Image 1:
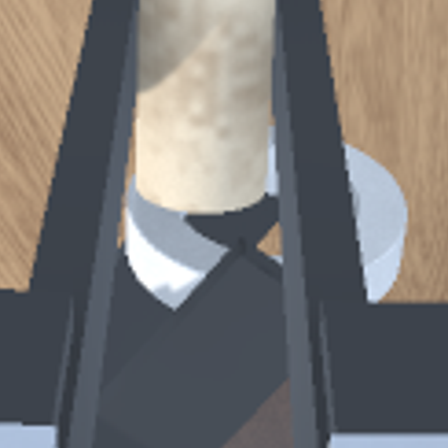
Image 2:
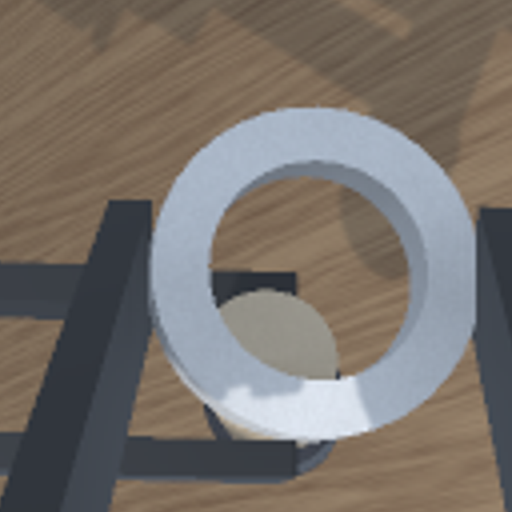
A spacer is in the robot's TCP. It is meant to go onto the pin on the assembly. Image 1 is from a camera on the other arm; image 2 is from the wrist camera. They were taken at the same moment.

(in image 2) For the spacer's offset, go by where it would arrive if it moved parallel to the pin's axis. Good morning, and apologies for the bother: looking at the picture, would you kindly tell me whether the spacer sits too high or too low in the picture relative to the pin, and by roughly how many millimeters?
Too high, by 10.4 mm
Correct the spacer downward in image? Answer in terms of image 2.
Yes
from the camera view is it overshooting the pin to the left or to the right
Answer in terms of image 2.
to the right
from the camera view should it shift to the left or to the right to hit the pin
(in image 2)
to the left
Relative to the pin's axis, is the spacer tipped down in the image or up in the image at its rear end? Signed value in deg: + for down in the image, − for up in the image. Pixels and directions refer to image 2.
+1
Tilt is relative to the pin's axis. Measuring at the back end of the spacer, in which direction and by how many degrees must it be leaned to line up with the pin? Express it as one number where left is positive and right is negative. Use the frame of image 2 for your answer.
+11°
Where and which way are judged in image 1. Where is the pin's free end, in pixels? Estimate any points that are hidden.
[201, 185]
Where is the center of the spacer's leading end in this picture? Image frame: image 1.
[267, 198]
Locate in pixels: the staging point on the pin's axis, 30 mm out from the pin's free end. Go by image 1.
[195, 357]
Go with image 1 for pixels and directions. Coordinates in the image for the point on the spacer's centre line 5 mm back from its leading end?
[265, 224]
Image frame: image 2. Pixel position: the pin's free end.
[266, 360]
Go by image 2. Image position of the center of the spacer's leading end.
[307, 280]
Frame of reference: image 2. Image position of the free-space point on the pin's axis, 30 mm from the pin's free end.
[258, 326]
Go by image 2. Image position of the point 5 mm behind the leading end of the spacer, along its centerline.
[314, 274]
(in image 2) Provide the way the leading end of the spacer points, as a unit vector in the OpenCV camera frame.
[-0.17, 0.25, 0.95]
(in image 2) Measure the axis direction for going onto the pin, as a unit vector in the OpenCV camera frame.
[0.01, 0.27, 0.96]
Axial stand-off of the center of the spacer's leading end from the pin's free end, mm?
4.3 mm
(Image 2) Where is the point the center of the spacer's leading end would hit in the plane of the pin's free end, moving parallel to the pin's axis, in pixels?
[307, 286]
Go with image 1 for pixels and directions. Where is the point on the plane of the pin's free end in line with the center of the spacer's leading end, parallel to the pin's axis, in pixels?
[269, 173]
